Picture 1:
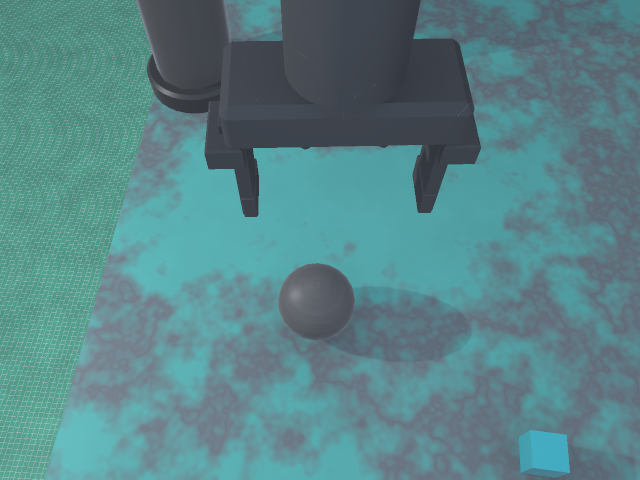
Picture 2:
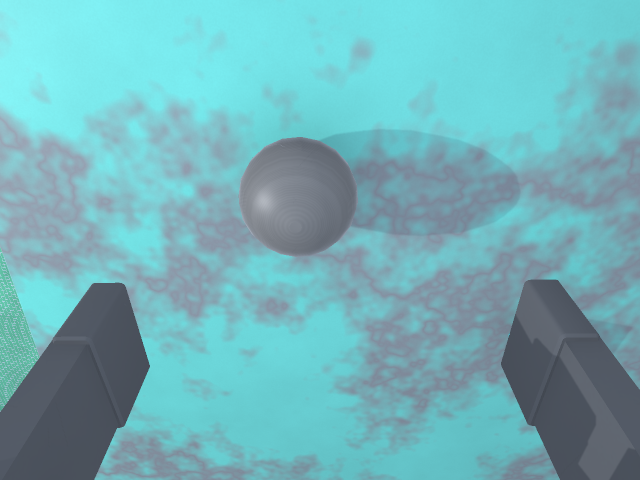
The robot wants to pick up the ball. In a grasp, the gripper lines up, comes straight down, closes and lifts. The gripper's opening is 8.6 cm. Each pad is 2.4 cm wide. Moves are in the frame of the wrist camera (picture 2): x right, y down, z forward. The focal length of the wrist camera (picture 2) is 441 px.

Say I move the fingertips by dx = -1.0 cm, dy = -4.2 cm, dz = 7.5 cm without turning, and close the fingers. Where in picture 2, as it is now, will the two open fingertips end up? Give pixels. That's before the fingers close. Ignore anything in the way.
[190, 185] and [404, 183]

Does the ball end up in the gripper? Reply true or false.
false

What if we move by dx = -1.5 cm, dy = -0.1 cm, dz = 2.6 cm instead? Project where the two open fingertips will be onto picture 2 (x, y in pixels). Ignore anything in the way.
[123, 307] and [418, 305]
